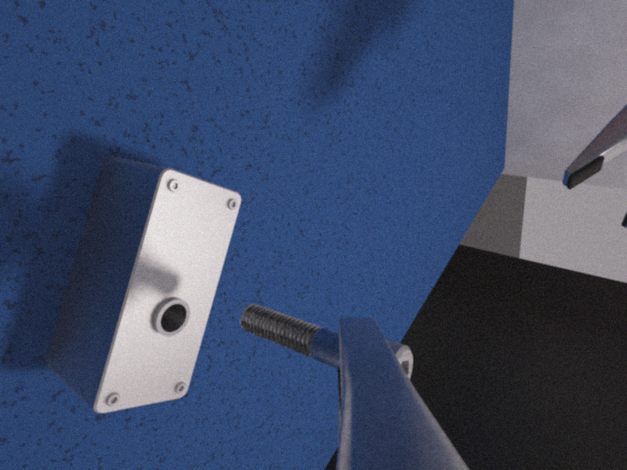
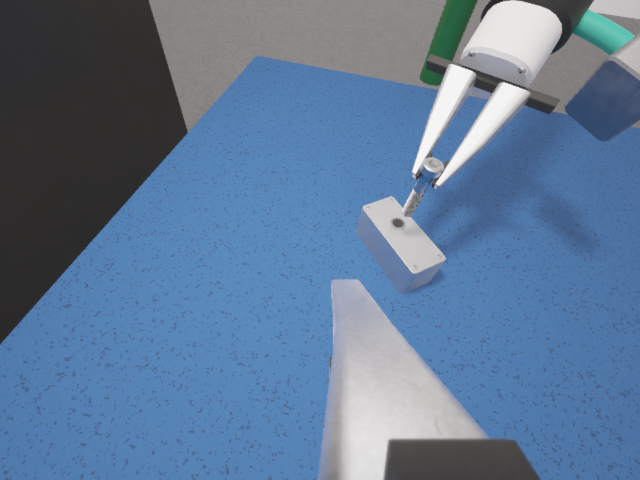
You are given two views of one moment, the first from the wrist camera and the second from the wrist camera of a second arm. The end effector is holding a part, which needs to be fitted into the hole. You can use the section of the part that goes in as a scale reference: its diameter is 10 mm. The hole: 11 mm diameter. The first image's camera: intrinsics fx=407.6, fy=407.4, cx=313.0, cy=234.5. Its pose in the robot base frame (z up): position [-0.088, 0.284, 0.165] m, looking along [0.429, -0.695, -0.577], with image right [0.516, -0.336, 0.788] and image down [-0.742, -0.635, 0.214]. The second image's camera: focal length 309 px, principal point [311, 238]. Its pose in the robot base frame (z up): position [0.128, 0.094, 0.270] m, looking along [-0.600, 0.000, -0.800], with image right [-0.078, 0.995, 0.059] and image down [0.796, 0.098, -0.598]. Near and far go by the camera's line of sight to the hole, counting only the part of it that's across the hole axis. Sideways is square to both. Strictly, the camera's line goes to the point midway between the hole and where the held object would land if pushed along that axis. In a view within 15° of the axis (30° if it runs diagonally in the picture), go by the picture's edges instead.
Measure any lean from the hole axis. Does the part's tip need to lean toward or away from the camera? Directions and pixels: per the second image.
It needs to lean toward the camera.
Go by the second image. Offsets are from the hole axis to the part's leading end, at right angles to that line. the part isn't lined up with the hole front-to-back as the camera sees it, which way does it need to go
back, away from the camera
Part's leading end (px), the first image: [249, 317]
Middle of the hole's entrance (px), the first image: [174, 317]
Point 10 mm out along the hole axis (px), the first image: [190, 327]
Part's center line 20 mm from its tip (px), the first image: [294, 334]
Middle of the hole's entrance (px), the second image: [397, 223]
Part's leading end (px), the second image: [406, 213]
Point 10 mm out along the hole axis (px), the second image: [400, 216]
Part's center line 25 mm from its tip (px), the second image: [417, 193]
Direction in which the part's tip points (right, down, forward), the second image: [-0.09, 0.55, 0.83]
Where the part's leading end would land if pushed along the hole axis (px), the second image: [397, 233]
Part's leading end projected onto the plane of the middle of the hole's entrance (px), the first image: [198, 292]
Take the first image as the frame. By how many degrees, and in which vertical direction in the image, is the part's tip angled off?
3° down
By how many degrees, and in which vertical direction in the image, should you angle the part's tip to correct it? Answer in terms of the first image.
3° up
